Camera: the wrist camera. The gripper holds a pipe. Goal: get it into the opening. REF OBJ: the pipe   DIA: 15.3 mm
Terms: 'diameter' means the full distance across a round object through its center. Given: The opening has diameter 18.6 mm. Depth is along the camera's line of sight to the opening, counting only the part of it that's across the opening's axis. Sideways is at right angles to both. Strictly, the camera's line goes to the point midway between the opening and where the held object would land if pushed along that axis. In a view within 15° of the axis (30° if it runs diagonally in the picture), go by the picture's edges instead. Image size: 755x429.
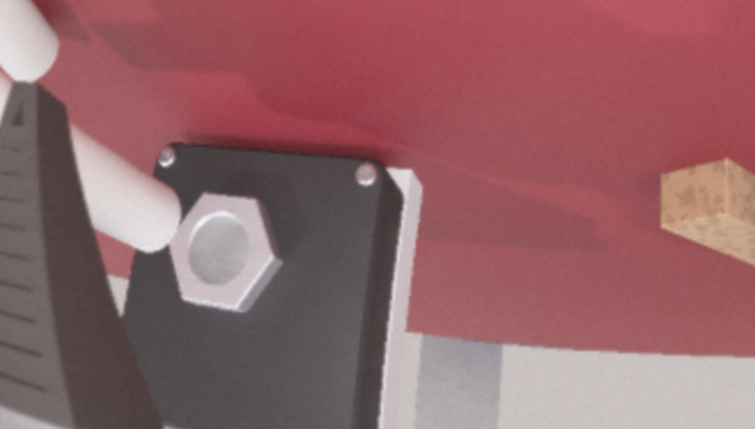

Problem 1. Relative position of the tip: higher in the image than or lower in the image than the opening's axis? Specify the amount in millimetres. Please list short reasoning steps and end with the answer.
Tip at [152, 216], opening at [217, 248]
Gap along the axis ≈ 32.1 mm
Pushed straight in, it lands at [218, 255]
Its miss has a component of 5.5 px down in the image
Scale that way ≈ 3.77 px/mm
Offset = 5.5 / 3.77 = 1.5 mm
=> 1.5 mm lower

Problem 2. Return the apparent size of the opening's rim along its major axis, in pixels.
70

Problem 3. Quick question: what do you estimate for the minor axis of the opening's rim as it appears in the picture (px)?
58

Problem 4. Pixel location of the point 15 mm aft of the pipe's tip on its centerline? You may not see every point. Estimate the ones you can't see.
[114, 196]

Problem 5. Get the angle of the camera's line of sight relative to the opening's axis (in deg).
33

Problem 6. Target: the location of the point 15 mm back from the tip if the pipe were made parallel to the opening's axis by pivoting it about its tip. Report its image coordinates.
[114, 193]
